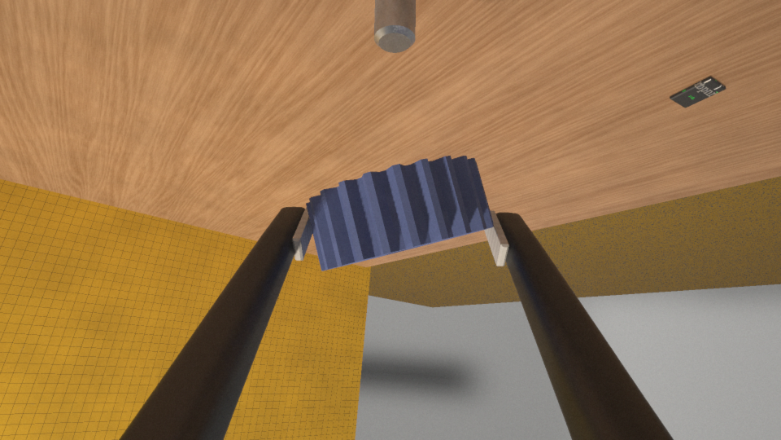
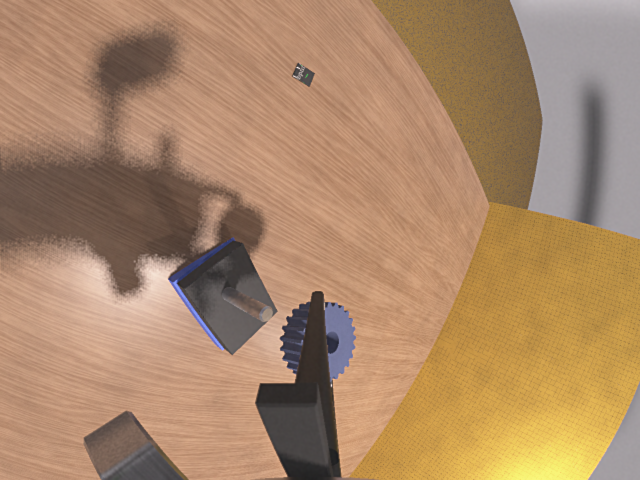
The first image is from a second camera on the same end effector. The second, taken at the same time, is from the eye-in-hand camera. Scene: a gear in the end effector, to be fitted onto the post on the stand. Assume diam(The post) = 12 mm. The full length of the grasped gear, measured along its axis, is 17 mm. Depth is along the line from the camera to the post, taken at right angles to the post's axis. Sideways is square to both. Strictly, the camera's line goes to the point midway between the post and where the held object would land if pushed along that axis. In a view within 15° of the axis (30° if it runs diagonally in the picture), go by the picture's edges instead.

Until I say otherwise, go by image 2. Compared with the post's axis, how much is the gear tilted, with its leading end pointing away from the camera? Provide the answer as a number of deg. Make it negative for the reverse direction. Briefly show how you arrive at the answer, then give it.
Leading end at (309, 339)
10 mm back along its center line: (322, 341)
If it were straight, that would be at (322, 345)
The difference has a component of 1.6 px nearer to the camera
At about 0.99 px/mm, that's 1.6 / 0.99 = 1.6 mm
Its tail end leans asin(1.6 / 10) = 9° that way, so its leading end points further from the camera
So: 9
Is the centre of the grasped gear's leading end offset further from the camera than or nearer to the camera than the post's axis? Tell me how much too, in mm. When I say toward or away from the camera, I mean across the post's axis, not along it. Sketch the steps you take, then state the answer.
Image 2: leading end at (309, 339), post at (267, 314)
Image 1: leading end at (391, 186), post at (394, 43)
Let g be the gap along the axis, d the offset away from image 2's camera, and s the offset downward in image 2
s ≈ 2.2 mm
In image 2 it looks 28.6 mm out along the axis: 0.69 g + 0.72 d - 0.01 s = 28.6
In image 1 it looks -0.1 mm across the axis (right is positive): -0.75 d - 0.66 s = -0.1
Solving: g = 43.4 mm, d = -1.8 mm
So: nearer, 1.8 mm
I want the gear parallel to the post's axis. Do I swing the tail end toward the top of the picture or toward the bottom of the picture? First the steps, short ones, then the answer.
Leading end at (309, 339)
10 mm back along its center line: (322, 341)
If it were straight, that would be at (322, 345)
The difference has a component of 3.8 px toward the top of the picture
At about 1.74 px/mm, that's 3.8 / 1.74 = 2.2 mm
Its tail end leans asin(2.2 / 10) = 13° that way, so its leading end points toward the bottom of the picture
So: down
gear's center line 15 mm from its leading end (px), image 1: (405, 241)
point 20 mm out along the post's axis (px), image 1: (393, 108)
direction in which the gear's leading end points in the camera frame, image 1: [-0.25, -0.96, 0.10]
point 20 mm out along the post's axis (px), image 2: (286, 324)
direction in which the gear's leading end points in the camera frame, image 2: [-0.73, 0.14, 0.67]
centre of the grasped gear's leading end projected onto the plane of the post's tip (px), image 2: (264, 316)
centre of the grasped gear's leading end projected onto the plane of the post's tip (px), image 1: (394, 37)
